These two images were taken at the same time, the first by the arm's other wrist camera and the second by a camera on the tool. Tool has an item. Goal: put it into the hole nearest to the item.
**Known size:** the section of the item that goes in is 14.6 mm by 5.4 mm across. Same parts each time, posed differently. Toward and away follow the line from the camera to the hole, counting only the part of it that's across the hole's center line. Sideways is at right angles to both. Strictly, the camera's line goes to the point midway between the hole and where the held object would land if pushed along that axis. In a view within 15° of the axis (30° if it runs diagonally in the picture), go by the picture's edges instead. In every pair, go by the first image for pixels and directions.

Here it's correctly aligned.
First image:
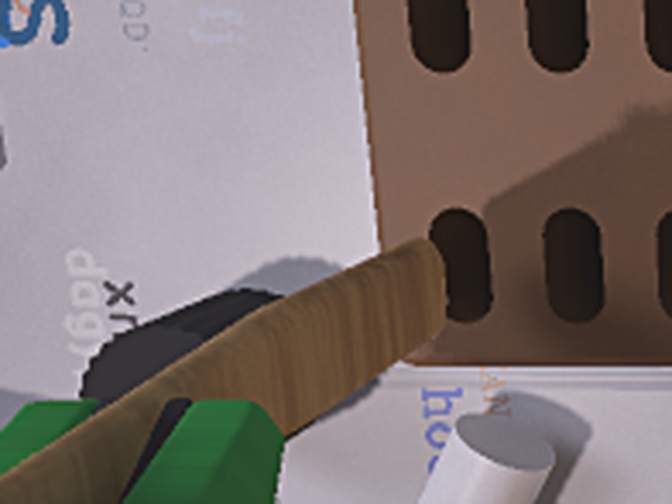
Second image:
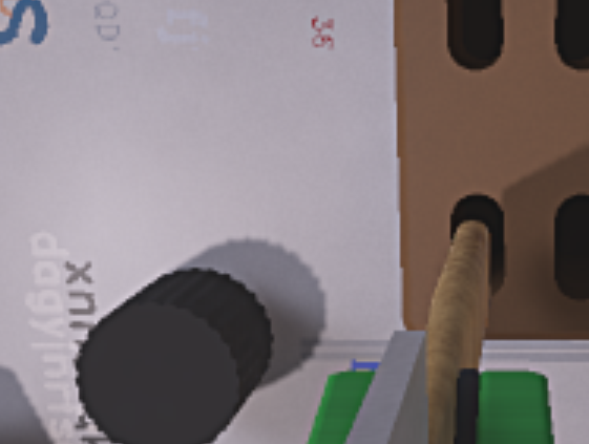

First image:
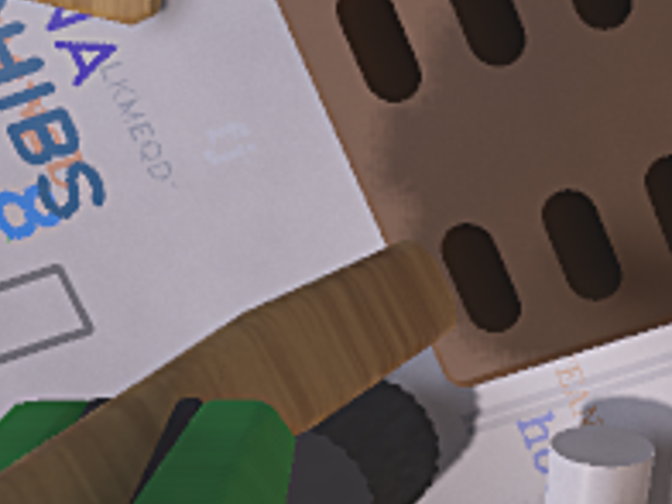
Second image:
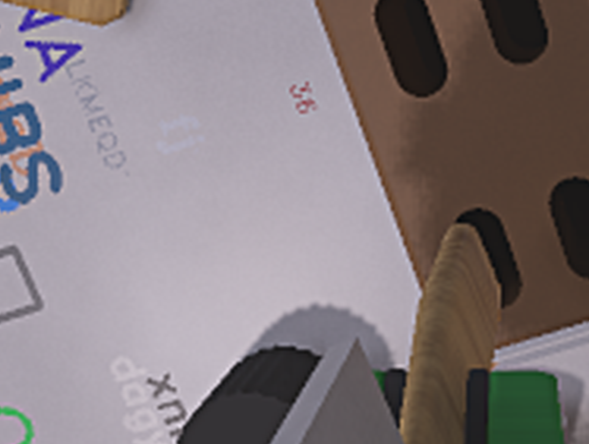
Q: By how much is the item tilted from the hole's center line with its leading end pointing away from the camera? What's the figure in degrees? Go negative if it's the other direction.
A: 3

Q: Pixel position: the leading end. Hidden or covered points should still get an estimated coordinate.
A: [434, 281]

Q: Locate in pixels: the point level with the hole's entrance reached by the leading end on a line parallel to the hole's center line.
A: [473, 258]

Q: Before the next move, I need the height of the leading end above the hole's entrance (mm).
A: 14.8 mm

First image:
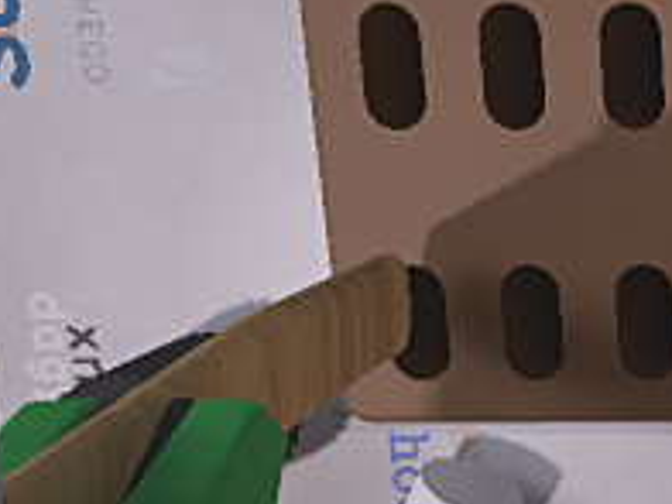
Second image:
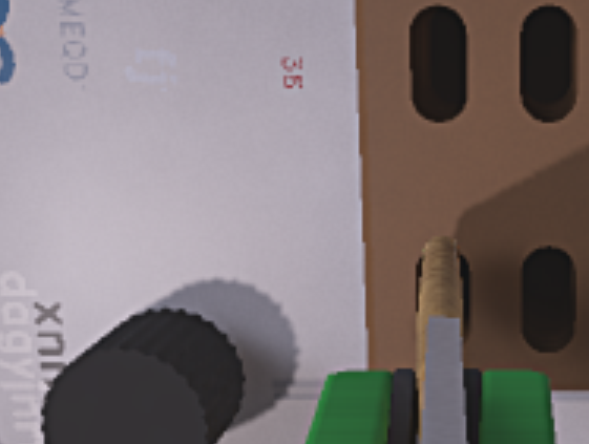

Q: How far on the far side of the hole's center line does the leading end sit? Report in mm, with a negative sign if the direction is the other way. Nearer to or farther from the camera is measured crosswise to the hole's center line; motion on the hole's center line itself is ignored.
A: -2.9

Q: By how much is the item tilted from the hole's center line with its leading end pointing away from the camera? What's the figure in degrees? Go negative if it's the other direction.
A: 5

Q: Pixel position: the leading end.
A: [397, 297]

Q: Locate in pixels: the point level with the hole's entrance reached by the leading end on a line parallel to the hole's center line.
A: [415, 288]

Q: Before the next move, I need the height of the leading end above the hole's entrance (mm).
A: 6.4 mm
